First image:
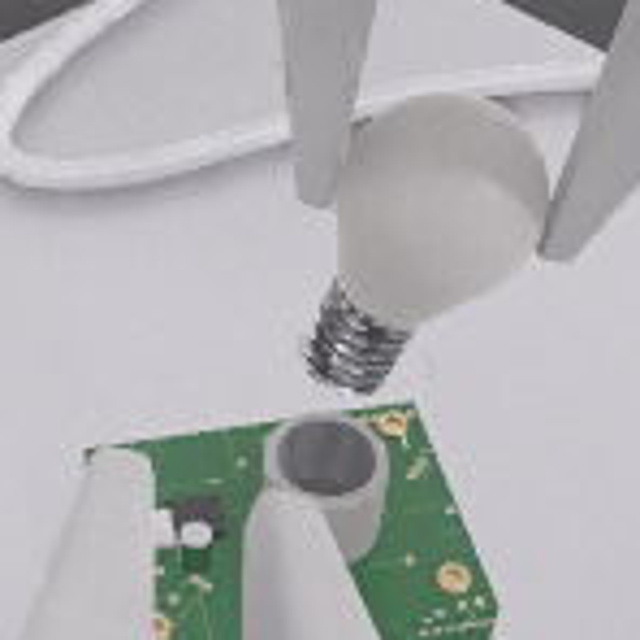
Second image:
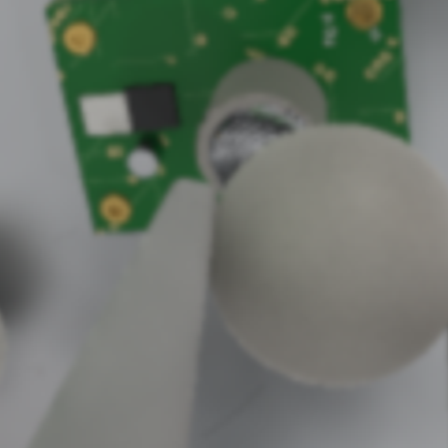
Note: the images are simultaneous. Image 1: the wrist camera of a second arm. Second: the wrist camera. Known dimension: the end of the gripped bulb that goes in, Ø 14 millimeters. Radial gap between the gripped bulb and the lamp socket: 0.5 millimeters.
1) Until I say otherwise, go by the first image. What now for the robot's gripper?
Swing the gripped bulb's tail end 21° left and 9° toward the camera, pivoting on its leading end. Move the gripped bulb 7 mm toward the camera. Then slide it straight in.
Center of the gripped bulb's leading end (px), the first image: (338, 365)
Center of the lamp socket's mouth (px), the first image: (326, 456)
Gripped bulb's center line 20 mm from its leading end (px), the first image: (402, 261)
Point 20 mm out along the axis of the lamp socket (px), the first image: (336, 362)
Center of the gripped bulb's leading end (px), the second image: (259, 151)
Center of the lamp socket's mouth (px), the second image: (258, 153)
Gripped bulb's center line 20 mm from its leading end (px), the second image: (306, 213)
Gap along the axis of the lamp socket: 13 mm
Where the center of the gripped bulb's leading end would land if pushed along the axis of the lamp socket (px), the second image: (270, 113)
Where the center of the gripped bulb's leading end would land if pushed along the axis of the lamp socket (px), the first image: (331, 423)
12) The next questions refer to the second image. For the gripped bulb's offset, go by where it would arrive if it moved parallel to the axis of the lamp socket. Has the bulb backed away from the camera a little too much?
No
